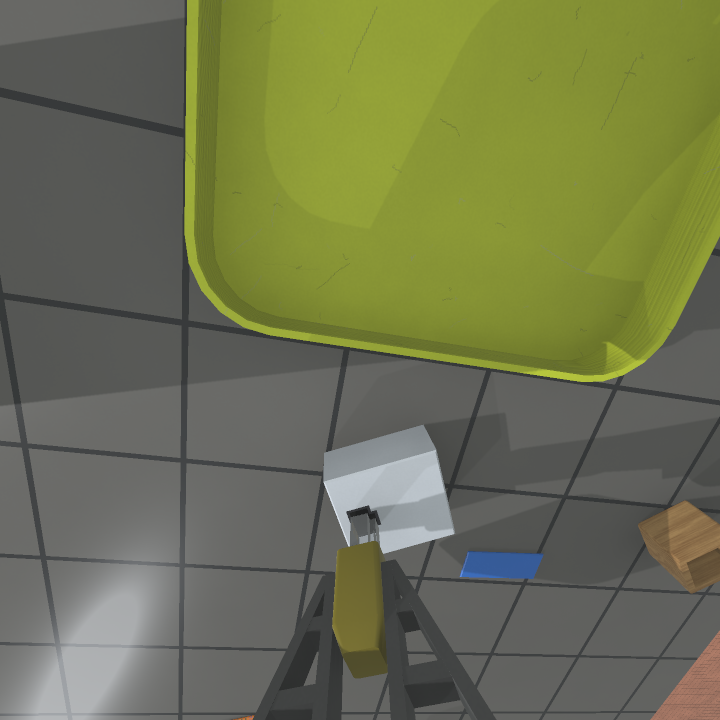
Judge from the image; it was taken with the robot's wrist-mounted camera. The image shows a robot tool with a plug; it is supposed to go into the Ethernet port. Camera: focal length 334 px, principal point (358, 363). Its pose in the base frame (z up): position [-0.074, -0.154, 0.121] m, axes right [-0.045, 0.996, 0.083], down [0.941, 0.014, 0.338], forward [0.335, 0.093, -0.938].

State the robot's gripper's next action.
Swing the plug's back end 5 degrees right, pivoting on its tip. Roll it 2 degrees clockwise, as seen from its back end. Then slide it straight in.

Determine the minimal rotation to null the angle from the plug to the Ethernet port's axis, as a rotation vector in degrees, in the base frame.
[-5, -1, 0]

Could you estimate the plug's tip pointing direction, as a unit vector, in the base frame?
[-0.02, 0.08, -1.00]

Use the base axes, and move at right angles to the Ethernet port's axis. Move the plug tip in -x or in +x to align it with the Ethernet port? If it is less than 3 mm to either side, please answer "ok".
ok

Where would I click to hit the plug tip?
(363, 525)

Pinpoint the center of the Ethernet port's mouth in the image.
(362, 521)

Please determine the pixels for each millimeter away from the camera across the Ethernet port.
2.0

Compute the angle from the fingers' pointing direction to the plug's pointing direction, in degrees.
0 degrees

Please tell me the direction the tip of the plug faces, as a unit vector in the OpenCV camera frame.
[0.00, -0.35, 0.94]

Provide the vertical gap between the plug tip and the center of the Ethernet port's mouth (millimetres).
2.0 mm

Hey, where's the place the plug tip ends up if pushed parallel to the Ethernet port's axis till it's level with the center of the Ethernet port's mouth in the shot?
(362, 521)

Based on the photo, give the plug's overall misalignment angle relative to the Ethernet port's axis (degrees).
5 degrees
